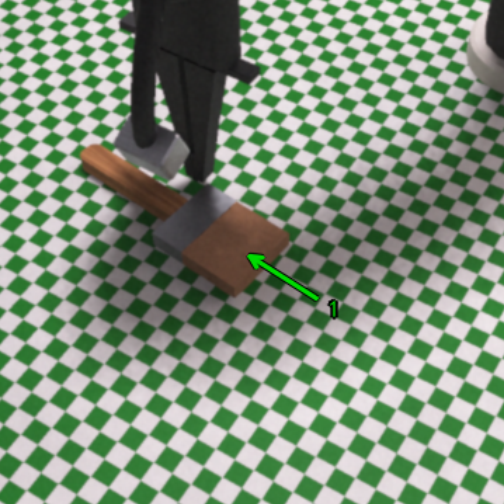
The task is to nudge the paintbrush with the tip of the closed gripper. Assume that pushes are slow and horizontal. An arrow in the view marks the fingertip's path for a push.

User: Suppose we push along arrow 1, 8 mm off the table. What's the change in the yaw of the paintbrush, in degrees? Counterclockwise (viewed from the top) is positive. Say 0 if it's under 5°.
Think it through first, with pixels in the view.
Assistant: The push goes from [316, 298] to [250, 256].
In the view, it goes mostly left.
The center of mass is at [189, 219].
The push's line passes through the center of mass.
Pushing left, through the center of mass, slides it with almost no turn.
Answer: 0
